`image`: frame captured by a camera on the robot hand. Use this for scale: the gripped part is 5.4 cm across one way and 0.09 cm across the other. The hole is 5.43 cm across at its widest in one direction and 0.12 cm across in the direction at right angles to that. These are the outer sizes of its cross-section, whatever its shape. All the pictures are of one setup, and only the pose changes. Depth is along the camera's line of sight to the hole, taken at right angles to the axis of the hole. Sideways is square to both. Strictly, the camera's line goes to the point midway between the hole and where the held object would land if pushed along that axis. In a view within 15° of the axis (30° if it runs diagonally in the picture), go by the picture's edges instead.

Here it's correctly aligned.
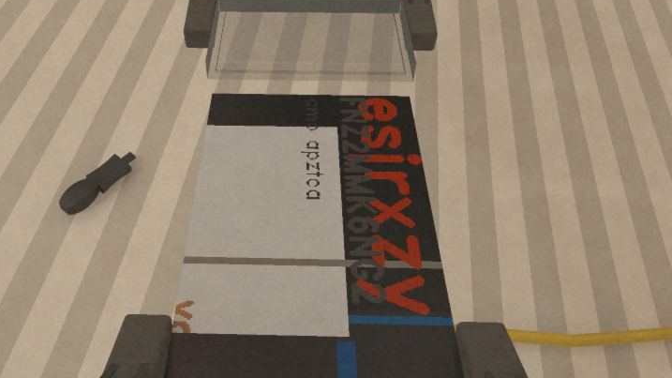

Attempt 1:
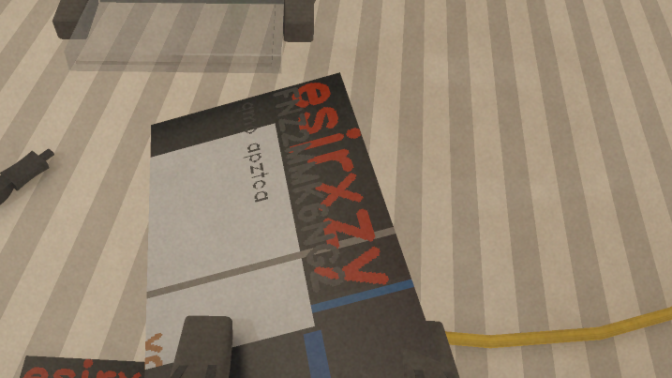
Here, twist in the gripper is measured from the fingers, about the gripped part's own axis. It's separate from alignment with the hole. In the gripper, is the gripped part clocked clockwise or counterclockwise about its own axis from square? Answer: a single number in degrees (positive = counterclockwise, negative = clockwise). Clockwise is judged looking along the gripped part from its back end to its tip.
13
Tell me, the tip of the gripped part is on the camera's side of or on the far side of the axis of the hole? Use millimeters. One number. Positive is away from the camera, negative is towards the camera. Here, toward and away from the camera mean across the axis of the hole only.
2.5
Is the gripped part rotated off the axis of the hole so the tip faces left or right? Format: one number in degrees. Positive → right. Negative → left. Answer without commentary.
-9
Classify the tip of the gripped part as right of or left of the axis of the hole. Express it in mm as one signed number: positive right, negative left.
21.1
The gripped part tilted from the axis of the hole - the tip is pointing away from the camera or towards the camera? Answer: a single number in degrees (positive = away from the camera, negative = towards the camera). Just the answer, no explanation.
3
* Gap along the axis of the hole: 6.7 mm

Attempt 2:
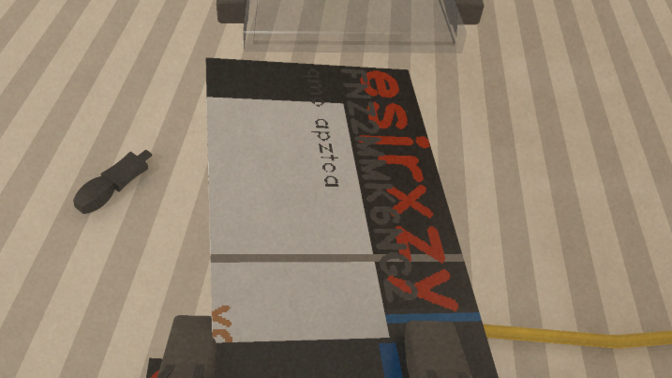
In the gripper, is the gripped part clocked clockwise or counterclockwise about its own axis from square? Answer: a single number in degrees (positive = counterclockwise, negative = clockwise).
-11
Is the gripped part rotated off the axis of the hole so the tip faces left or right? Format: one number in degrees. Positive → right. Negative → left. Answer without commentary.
-5
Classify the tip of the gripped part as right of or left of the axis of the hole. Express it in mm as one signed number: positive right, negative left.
-12.0
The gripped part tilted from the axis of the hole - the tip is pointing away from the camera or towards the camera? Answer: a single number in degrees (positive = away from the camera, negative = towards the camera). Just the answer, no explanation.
-13
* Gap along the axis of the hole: 9.4 mm

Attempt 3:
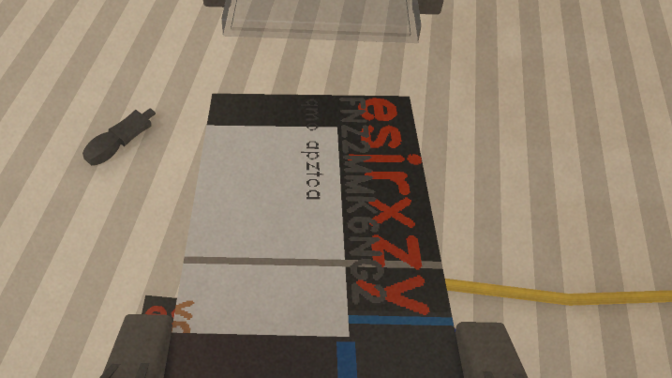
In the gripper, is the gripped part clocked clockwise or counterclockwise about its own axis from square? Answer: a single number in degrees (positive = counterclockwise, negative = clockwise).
0
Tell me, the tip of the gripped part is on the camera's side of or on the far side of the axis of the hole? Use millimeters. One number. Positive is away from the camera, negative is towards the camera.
1.6
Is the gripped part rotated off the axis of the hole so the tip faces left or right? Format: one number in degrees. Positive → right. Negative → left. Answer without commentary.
-2
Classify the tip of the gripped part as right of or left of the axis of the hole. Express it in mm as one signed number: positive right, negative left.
-1.9
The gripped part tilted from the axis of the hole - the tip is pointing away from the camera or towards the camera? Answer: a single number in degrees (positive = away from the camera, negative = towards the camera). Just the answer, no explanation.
3
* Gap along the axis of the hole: 26.6 mm

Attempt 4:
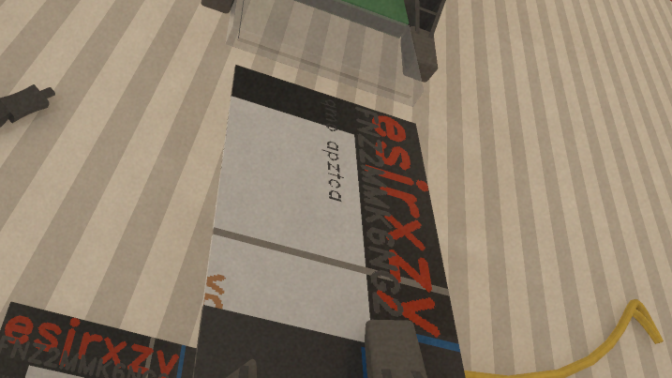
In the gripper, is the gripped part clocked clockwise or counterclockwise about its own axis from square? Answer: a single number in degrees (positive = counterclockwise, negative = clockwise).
-22
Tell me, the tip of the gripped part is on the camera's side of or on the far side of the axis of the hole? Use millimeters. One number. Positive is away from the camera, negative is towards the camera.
0.1
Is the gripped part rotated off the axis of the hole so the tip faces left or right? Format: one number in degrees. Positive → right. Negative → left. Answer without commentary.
0
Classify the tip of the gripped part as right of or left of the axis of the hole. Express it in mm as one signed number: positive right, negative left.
-0.1
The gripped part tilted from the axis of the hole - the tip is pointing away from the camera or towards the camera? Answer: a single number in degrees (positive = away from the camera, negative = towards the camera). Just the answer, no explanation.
0
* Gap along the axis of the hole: 11.7 mm

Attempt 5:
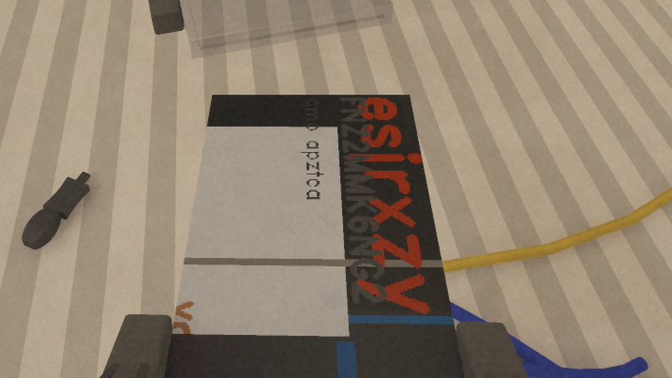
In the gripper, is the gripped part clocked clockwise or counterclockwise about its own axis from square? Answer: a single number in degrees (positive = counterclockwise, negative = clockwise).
1
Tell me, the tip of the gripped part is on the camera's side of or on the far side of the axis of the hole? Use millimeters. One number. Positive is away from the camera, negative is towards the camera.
8.7
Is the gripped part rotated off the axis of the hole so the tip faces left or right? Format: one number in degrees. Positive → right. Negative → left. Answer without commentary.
15
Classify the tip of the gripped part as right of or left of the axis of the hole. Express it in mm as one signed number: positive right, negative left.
-3.3
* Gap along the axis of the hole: 17.7 mm
